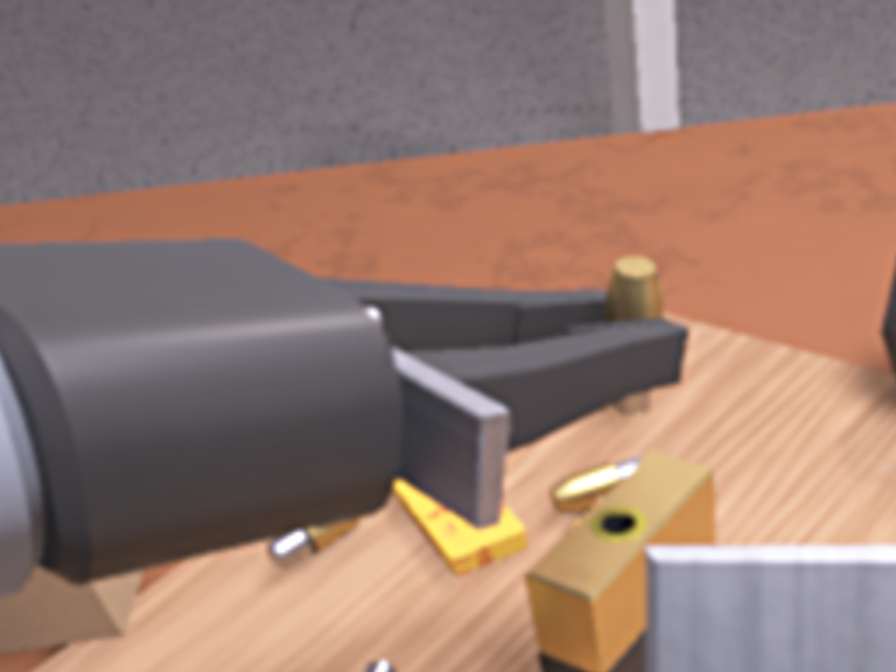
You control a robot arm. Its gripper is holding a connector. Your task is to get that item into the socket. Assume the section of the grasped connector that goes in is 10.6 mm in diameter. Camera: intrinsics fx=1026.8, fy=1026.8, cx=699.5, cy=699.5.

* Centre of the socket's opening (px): (618, 523)
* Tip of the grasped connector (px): (631, 409)
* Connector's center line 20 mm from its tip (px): (633, 340)
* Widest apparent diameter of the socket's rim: 38 px
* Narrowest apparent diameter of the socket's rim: 24 px
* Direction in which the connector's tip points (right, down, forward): [-0.08, 0.65, 0.75]
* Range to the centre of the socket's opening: 29.8 cm
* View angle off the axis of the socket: 52°
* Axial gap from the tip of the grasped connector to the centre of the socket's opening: 33.1 mm
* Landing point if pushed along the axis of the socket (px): (640, 510)
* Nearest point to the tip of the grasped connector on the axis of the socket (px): (607, 422)
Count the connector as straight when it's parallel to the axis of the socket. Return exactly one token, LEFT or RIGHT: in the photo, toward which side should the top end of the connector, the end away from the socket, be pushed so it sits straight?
LEFT
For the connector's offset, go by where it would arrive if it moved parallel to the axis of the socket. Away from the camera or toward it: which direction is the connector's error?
Away from the camera.
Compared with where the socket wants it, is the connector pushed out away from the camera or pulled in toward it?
Pushed out
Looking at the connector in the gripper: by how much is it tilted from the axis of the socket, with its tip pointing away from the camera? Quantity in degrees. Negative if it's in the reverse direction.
2
